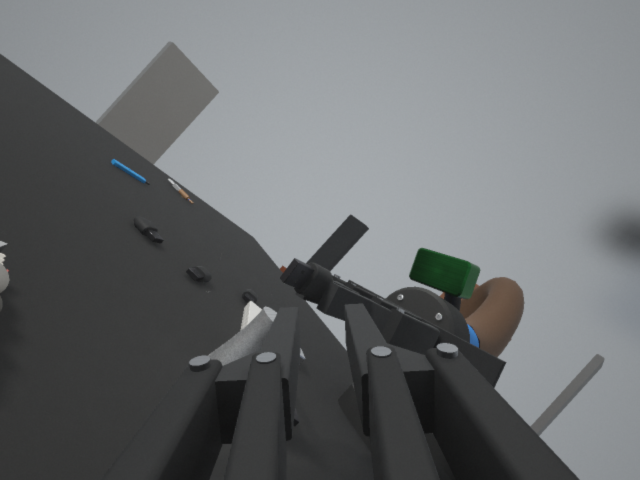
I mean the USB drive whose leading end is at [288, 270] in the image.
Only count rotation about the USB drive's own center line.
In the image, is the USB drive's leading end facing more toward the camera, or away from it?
toward
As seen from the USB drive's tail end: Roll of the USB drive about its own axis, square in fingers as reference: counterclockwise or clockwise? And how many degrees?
counterclockwise, 13°
